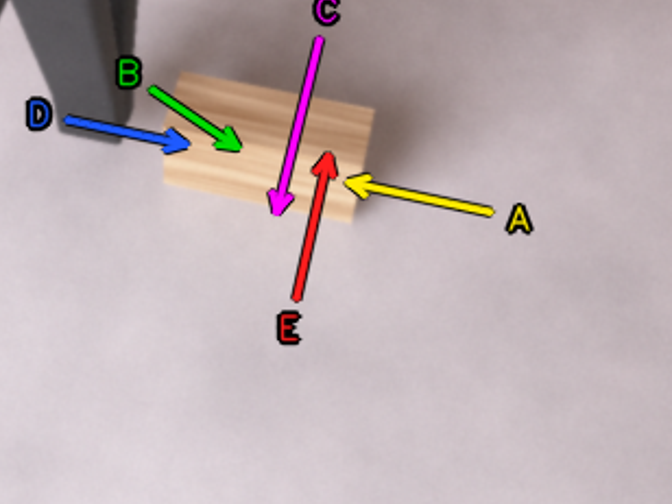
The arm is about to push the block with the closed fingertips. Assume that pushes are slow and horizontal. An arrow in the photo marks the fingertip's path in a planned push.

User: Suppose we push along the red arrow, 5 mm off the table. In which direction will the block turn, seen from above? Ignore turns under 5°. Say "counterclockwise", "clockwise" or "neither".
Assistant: counterclockwise
